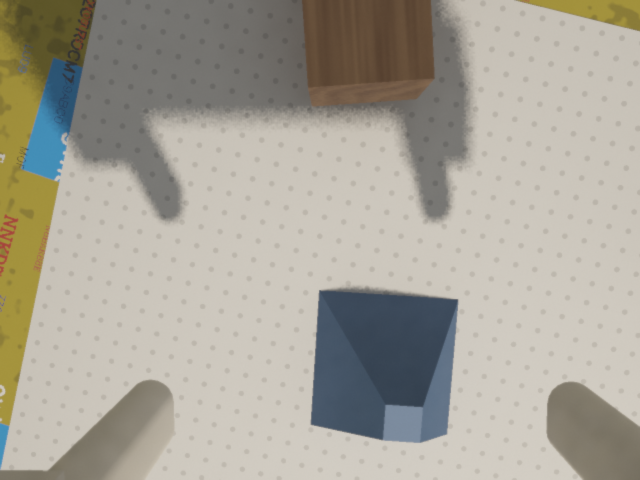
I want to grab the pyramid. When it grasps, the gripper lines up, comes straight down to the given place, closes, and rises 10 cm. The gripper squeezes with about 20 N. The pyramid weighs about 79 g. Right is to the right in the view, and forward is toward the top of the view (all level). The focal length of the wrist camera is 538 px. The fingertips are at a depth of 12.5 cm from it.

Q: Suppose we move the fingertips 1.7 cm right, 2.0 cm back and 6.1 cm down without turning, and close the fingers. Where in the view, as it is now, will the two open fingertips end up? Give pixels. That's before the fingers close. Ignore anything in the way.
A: (274, 400) and (522, 401)

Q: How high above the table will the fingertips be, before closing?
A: 4.2 cm

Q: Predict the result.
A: It's held firmly, and lifts cleanly.
